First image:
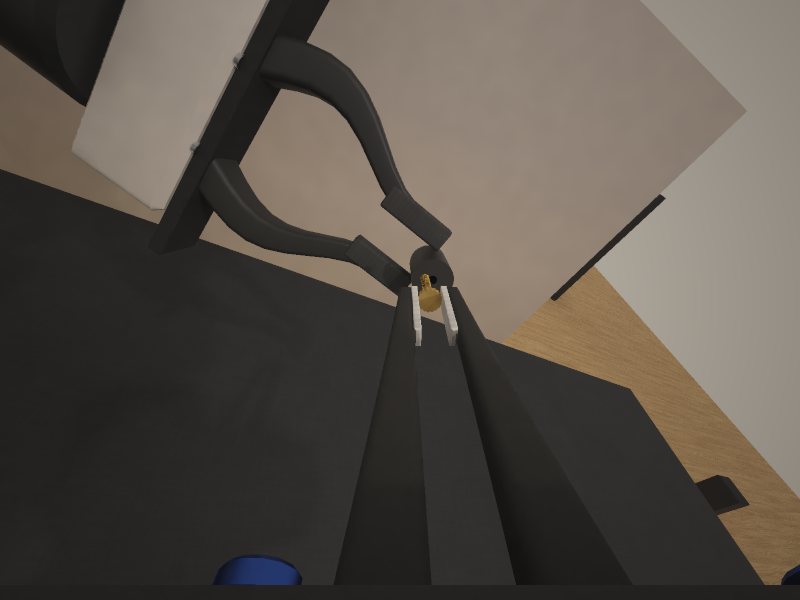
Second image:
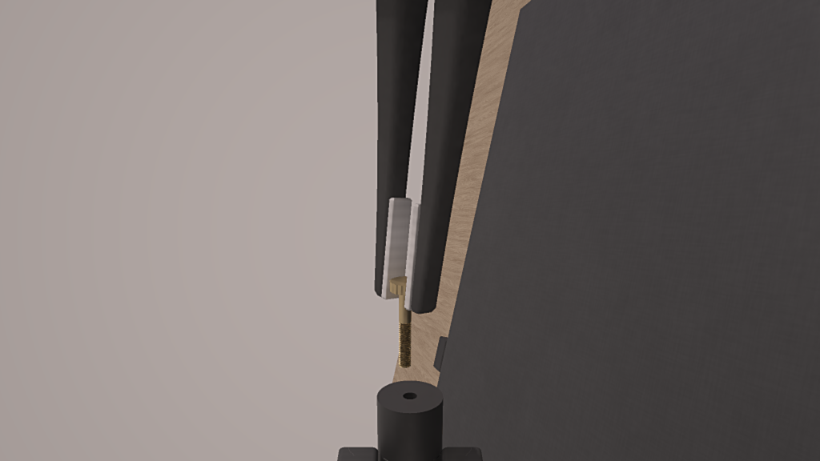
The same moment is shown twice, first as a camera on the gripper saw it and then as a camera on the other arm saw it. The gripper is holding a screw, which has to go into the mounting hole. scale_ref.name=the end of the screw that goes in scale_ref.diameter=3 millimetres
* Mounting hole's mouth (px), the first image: (432, 280)
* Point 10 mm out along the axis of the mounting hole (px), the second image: (410, 358)
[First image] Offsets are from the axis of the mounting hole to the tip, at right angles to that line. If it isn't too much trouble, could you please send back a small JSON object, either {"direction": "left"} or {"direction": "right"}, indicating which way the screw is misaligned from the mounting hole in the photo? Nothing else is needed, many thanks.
{"direction": "left"}
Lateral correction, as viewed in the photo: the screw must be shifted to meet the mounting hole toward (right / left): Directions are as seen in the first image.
Right
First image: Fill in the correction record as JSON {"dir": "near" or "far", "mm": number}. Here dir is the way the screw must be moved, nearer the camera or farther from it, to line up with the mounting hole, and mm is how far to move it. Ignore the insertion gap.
{"dir": "far", "mm": 5.4}
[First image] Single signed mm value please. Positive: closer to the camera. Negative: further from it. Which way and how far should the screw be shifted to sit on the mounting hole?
-5.4
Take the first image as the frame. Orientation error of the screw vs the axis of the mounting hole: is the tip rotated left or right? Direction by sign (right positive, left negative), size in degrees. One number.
0
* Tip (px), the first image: (424, 277)
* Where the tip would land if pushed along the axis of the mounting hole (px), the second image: (404, 408)
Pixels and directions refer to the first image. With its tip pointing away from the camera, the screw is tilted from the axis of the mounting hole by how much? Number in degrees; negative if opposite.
0
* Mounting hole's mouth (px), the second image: (410, 395)
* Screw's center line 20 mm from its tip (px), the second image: (405, 284)
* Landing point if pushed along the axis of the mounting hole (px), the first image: (422, 268)
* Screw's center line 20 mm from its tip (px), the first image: (429, 299)
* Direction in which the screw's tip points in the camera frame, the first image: [0.00, -0.38, 0.92]
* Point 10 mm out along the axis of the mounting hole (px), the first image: (435, 289)
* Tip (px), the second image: (404, 365)
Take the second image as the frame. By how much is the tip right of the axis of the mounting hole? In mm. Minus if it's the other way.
-1.2
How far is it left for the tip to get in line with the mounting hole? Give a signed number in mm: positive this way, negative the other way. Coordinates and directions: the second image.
-1.2
